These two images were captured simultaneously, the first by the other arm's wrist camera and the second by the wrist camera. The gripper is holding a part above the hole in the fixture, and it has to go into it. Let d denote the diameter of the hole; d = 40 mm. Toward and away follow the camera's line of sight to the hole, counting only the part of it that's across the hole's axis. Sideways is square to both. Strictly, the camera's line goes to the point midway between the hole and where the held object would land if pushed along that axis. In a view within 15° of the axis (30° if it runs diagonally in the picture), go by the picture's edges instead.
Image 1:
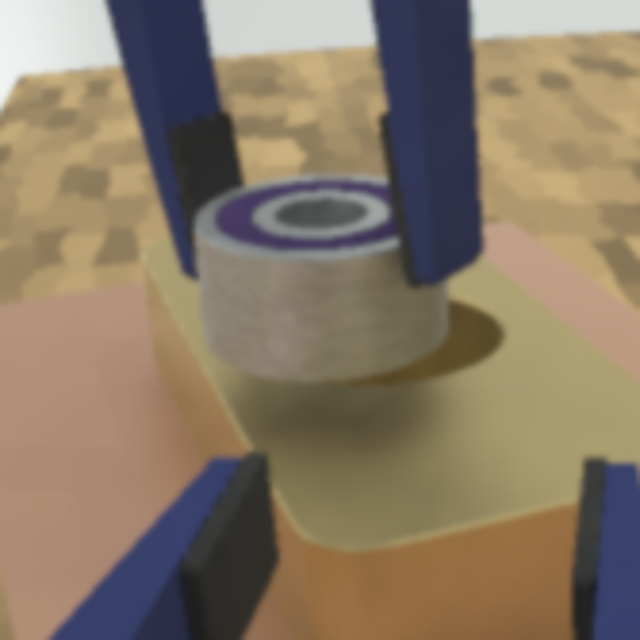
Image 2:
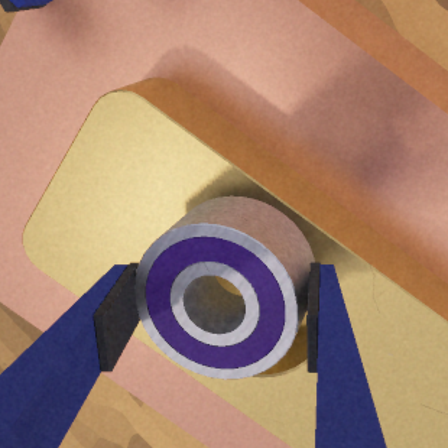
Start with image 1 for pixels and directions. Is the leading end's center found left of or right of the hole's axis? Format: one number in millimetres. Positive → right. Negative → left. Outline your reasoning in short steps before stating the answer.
Leading end at (326, 327), hole at (385, 333)
Gap along the axis ≈ 7.4 mm
Pushed straight in, it lands at (329, 369)
Its miss has a component of 58.3 px left
Scale that way ≈ 6.02 px/mm
Offset = 58.3 / 6.02 = 9.7 mm
Answer: -9.7
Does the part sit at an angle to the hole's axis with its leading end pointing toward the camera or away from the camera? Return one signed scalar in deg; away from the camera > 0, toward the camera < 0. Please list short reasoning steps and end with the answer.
Leading end at (326, 327)
10 mm back along its center line: (323, 267)
If it were straight, that would be at (322, 267)
The difference has a component of 0.4 px toward the camera
At about 2.2 px/mm, that's 0.4 / 2.2 = 0.2 mm
Its rear end leans asin(0.2 / 10) = 1° that way, so its leading end points away from the camera
Answer: 1
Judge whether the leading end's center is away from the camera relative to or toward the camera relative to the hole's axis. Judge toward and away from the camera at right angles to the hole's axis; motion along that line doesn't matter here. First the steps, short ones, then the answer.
Image 1: leading end at (326, 327), hole at (385, 333)
Image 2: leading end at (240, 269), hole at (253, 312)
Let g be the gap along the axis, d the offset away from image 1's camera, and s the offset to the right in image 1
s ≈ -9.7 mm
In image 1 it looks 1.6 mm out along the axis: 0.92 g + 0.39 d + 0.01 s = 1.6
In image 2 it looks -8.0 mm across the axis (right is positive): 0.91 d - 0.41 s = -8.0
Solving: g = 7.4 mm, d = -13.2 mm
Answer: toward
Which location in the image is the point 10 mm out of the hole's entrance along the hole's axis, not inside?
(382, 278)
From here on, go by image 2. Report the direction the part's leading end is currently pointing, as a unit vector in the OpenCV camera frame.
[0.19, -0.31, 0.93]
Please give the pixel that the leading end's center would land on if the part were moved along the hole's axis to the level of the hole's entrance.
(248, 257)
